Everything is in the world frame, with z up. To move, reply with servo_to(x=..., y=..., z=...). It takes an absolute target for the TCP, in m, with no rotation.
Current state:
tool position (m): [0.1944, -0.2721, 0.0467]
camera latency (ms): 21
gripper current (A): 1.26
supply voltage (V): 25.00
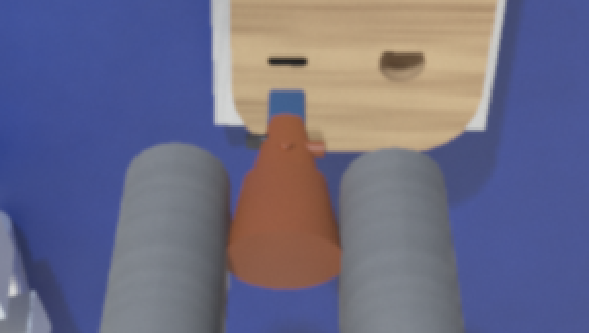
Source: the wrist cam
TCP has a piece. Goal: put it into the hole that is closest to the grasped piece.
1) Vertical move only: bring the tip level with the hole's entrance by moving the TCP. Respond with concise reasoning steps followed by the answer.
Now at [0.1944, -0.2721, 0.0467]
Move by [0.0000, 0.0000, -0.0079]
x: 0.1944 + 0.0000 = 0.1944
y: -0.2721 + 0.0000 = -0.2721
z: 0.0467 - 0.0079 = 0.0388
Answer: servo_to(x=0.1944, y=-0.2721, z=0.0388)
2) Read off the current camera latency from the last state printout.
21 ms
